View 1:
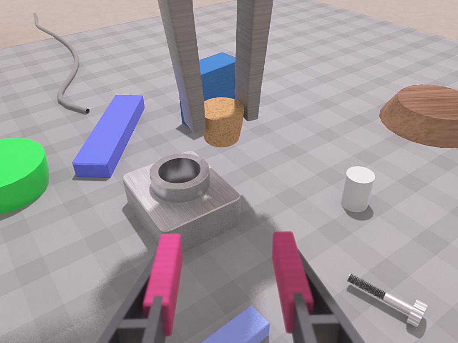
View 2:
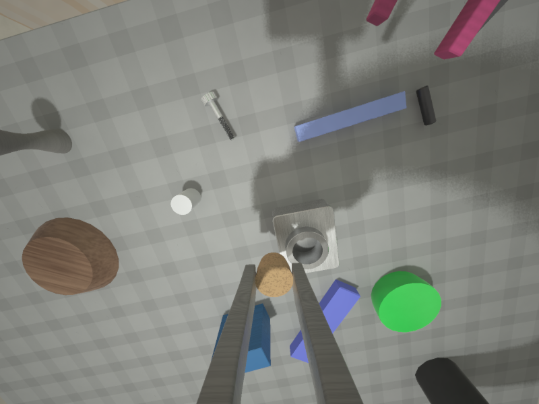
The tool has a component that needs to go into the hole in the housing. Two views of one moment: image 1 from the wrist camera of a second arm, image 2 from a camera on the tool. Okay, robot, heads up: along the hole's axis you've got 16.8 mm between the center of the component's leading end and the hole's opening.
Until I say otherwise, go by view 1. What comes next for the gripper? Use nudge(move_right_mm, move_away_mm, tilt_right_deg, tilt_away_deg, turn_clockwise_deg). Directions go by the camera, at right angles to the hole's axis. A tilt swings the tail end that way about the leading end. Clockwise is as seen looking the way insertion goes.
nudge(-32.0, -13.8, 0, 2, 0)
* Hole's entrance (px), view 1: (179,170)
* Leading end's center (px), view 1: (221,137)
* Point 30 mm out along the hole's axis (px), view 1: (175,134)
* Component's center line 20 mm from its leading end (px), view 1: (221,113)
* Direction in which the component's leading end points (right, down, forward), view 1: [0.00, 0.78, 0.63]
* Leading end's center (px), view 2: (273,264)
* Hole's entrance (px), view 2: (307,251)
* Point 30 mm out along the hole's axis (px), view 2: (314,269)
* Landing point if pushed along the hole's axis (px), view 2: (273,254)
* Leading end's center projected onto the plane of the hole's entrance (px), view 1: (222,156)
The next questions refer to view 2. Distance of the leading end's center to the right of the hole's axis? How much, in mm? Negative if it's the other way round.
-34.7
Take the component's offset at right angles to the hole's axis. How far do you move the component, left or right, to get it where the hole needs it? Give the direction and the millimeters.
34.7 mm right
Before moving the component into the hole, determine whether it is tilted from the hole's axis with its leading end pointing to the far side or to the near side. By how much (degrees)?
Far side, 2°
